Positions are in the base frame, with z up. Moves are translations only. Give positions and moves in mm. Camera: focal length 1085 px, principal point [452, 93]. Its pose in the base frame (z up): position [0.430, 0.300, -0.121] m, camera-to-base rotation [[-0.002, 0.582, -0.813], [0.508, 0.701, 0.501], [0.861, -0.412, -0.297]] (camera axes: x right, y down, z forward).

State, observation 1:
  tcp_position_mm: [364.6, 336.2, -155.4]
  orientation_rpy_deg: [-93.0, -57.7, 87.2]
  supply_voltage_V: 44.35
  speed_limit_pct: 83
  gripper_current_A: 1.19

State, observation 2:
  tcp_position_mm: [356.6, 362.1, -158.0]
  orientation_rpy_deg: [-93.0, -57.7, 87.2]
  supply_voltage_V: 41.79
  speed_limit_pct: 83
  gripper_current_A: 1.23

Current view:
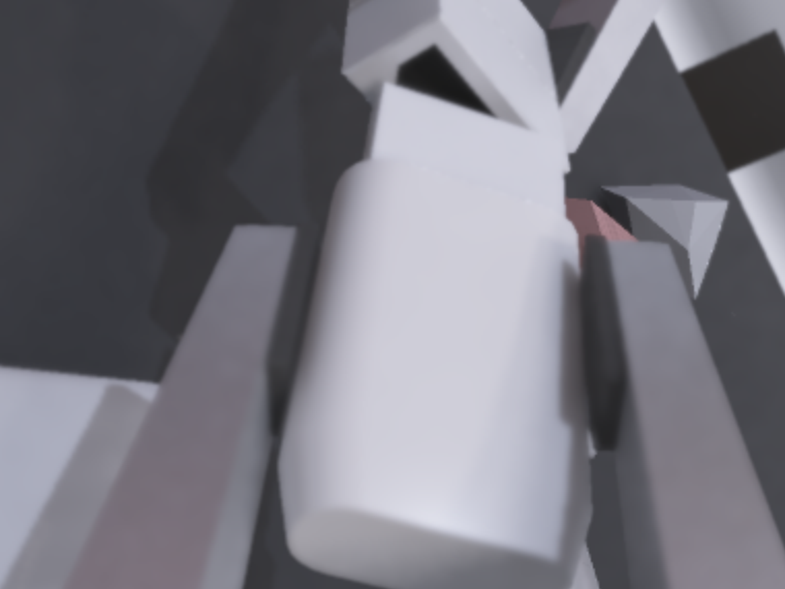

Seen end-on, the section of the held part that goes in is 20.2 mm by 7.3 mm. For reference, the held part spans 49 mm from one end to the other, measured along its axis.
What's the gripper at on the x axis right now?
356.6 mm
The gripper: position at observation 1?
[364.6, 336.2, -155.4]
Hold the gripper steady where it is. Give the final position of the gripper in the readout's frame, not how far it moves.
[356.6, 362.1, -158.0]
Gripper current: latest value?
1.23 A
